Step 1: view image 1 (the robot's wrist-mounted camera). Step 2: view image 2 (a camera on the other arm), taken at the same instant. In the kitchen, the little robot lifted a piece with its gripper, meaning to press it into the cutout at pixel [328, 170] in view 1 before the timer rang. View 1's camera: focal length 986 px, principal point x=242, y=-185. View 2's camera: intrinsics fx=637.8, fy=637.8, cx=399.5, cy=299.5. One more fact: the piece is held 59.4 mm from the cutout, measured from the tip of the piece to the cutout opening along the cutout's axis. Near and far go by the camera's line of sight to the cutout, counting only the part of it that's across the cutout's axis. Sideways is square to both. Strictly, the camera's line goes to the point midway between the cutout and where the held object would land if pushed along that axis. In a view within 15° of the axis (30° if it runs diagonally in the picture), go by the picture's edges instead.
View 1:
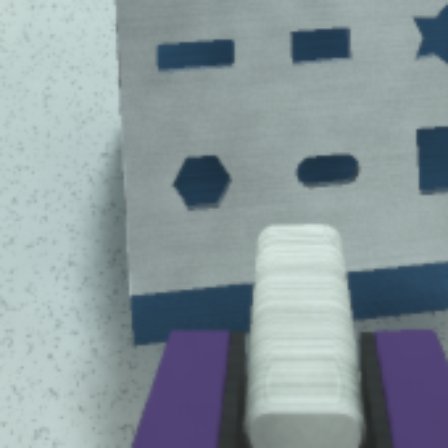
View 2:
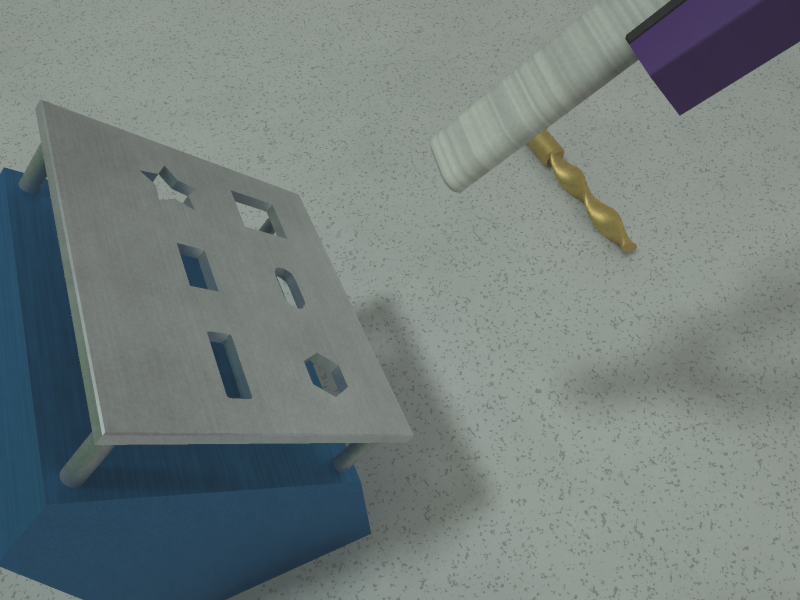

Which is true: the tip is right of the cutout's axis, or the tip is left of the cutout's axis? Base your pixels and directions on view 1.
left

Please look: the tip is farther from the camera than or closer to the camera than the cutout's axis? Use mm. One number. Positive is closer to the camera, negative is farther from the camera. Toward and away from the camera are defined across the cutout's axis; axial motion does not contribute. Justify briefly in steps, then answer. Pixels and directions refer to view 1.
View 1: tip at x=299, y=243, cutout at x=328, y=170
View 2: tip at x=443, y=167, cutout at x=289, y=287
Let g be the gap along the axis, d the offset away from view 1's camera, and s the offset to the right in view 1
s ≈ -12.2 mm
In view 1 it looks 6.8 mm out along the axis: 0.35 g + 0.93 d + 0.07 s = 6.8
In view 2 it looks 41.9 mm out along the axis: 0.85 g + 0.5 d + 0.15 s = 41.9
Solving: g = 59.9 mm, d = -14.3 mm
Answer: 14.3

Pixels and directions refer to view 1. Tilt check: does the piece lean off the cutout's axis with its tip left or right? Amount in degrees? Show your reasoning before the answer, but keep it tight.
Tip at x=299, y=243
50 mm back along its center line: x=304, y=410
If it were straight, that would be at x=371, y=394
The difference has a component of 67.3 px left
At about 8.16 px/mm, that's 67.3 / 8.16 = 8.2 mm
Its rear end leans asin(8.2 / 50) = 9° that way, so its tip points right
Answer: right, 9°
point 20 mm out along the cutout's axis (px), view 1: x=347, y=199
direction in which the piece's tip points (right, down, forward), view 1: [0.05, 0.01, 1.00]
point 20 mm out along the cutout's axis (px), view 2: x=332, y=239
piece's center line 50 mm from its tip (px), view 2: x=650, y=4
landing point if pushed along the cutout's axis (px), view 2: x=289, y=332
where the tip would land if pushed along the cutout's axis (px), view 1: x=253, y=147
